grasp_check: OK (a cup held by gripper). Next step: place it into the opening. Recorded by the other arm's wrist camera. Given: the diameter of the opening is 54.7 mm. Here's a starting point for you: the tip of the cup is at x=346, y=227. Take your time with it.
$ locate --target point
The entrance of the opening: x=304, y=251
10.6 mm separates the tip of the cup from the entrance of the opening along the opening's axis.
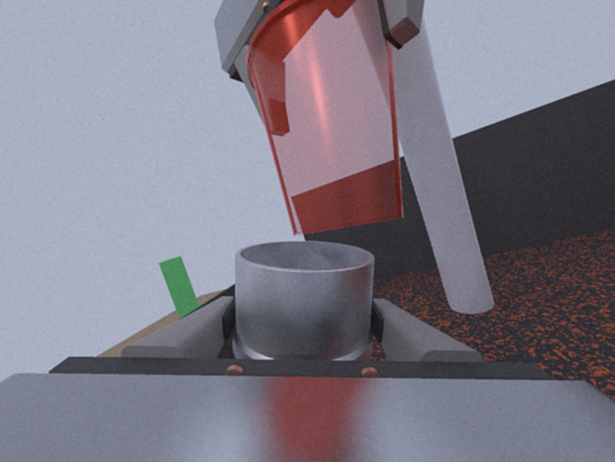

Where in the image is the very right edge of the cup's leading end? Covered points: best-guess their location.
x=400, y=218
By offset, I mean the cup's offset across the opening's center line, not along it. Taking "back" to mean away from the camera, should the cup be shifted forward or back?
forward
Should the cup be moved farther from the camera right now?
No
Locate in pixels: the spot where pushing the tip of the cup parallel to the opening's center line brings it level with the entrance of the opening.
x=345, y=249
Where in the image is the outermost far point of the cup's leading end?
x=343, y=227
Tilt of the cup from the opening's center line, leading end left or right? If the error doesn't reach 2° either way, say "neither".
right
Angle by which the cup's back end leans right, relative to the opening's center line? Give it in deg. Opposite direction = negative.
-11
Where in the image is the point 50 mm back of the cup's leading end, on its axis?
x=328, y=118
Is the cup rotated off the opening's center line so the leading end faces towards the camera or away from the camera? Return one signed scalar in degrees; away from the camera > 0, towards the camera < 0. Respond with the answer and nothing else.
-6
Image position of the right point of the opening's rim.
x=368, y=254
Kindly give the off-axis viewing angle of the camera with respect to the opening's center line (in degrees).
78°
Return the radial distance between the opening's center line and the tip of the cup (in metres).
0.019 m
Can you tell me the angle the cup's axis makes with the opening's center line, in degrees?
13°
